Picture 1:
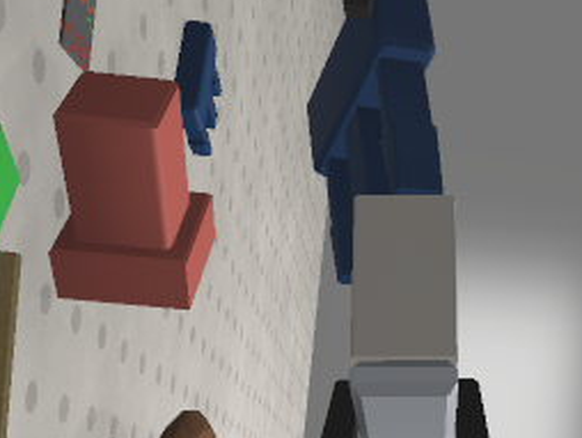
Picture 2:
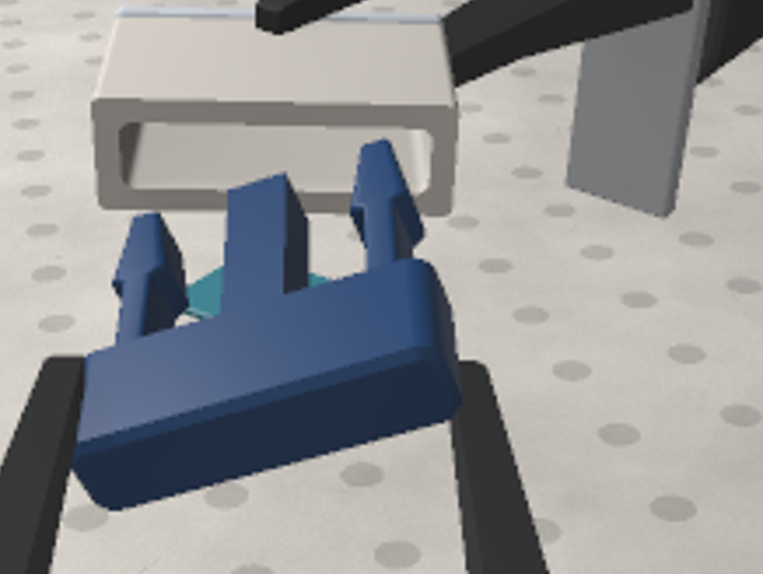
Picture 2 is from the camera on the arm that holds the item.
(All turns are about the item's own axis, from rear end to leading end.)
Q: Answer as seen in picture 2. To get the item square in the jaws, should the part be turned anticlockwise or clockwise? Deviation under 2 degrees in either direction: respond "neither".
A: Clockwise

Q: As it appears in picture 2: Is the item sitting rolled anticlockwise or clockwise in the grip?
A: Anticlockwise
